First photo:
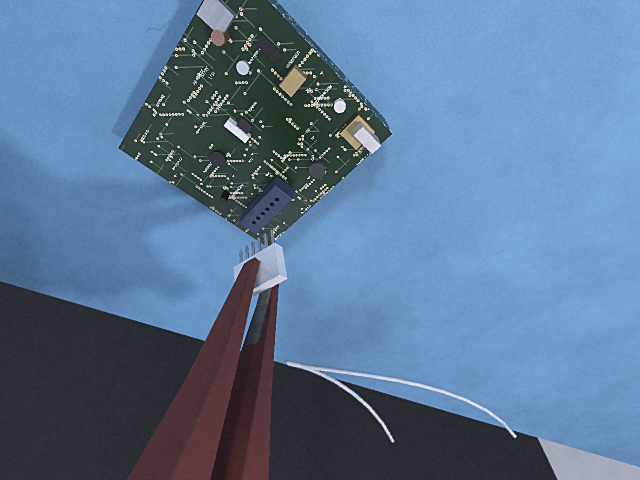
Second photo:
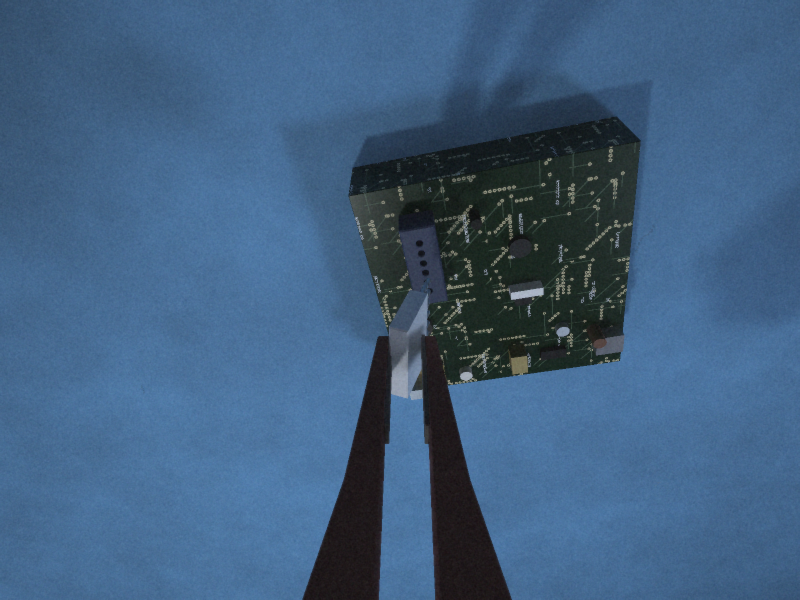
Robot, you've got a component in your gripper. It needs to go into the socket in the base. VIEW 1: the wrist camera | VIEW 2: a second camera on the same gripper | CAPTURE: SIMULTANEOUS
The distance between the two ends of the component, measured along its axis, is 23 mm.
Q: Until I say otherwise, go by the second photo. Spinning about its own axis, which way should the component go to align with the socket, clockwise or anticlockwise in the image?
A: It should go anticlockwise.

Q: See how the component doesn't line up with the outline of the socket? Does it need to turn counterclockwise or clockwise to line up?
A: counterclockwise

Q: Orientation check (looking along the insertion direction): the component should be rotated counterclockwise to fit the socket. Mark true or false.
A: True

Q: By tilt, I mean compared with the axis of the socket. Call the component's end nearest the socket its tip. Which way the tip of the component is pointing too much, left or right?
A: It points too much to the right.

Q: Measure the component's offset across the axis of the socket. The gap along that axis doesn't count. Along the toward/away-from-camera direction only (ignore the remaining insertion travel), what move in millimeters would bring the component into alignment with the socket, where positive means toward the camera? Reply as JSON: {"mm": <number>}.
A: {"mm": -1.5}

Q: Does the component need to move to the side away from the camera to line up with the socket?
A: Yes
